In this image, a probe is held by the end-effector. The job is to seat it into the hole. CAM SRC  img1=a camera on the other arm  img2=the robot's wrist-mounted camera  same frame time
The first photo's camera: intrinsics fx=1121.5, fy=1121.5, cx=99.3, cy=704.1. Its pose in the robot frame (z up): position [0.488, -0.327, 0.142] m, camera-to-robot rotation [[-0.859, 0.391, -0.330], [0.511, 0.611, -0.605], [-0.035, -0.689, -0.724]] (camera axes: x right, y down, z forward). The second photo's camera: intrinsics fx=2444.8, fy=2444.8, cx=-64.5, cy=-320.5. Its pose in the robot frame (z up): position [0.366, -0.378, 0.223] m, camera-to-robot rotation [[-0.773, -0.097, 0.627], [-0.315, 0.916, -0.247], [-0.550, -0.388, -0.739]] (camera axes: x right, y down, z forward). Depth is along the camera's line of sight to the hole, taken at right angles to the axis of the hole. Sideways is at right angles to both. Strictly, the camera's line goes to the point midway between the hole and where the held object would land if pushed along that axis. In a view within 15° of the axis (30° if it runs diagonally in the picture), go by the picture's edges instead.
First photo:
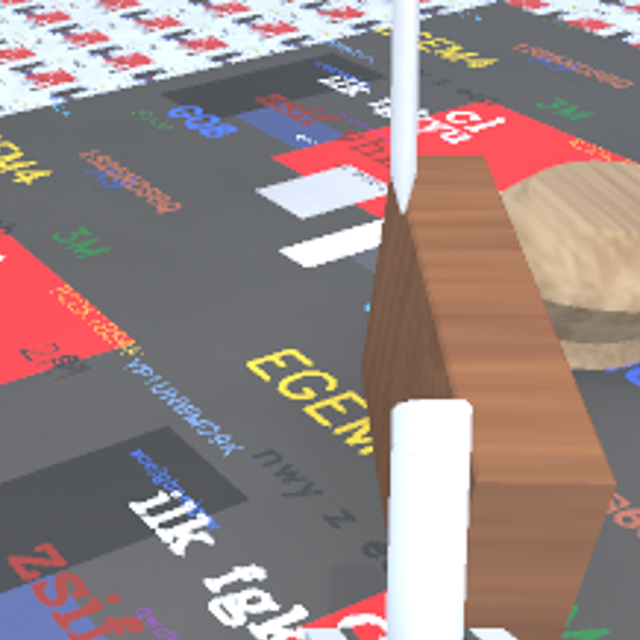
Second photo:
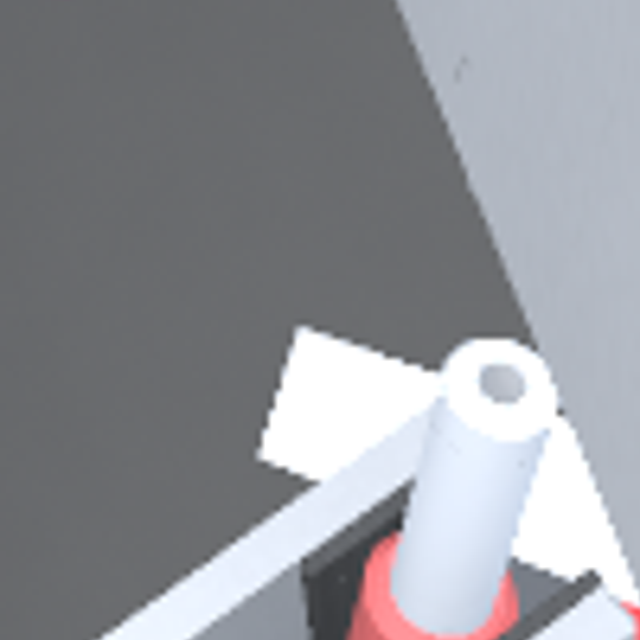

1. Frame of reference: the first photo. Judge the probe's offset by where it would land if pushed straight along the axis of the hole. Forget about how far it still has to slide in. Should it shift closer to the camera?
No
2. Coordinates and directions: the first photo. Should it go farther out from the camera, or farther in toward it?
Farther out from the camera, 2.8 mm.
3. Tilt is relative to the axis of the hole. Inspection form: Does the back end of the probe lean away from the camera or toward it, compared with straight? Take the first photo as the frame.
The back end leans 3.6° toward the camera.
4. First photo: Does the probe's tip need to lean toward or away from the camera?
It needs to lean toward the camera.
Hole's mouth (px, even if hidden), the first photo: [432, 404]
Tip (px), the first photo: [403, 212]
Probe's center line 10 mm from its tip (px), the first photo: [404, 78]
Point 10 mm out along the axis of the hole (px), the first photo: [436, 280]
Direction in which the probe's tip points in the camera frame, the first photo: [0.03, 0.98, 0.18]
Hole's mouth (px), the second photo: [502, 383]
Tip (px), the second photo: [475, 191]
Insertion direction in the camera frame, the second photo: [-0.01, 0.75, 0.66]
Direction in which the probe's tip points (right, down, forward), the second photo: [0.05, 0.75, 0.66]
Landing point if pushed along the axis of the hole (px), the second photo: [433, 353]
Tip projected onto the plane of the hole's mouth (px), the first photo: [397, 400]
